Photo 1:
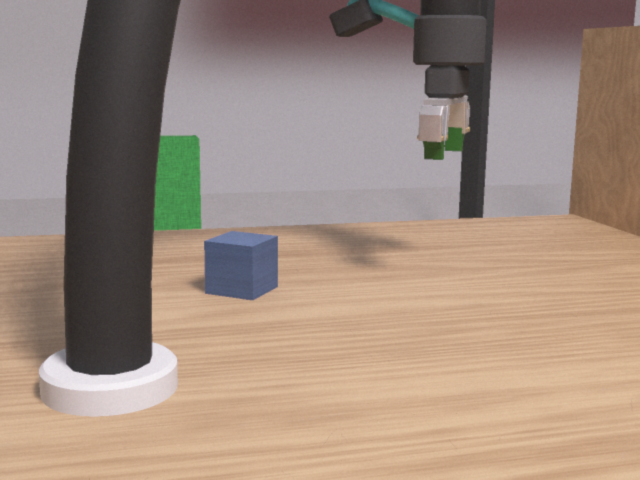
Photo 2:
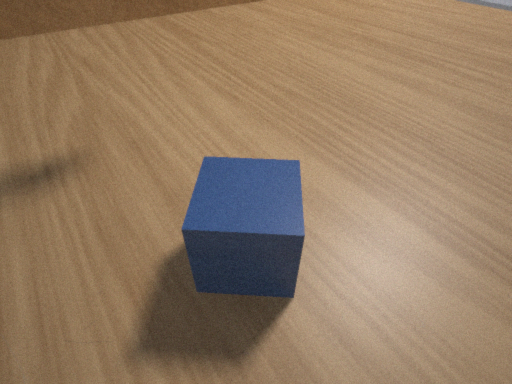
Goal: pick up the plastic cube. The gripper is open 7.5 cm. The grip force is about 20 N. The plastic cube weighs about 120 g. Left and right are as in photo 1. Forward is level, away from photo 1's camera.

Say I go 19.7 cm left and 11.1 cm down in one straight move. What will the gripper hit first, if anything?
The plastic cube
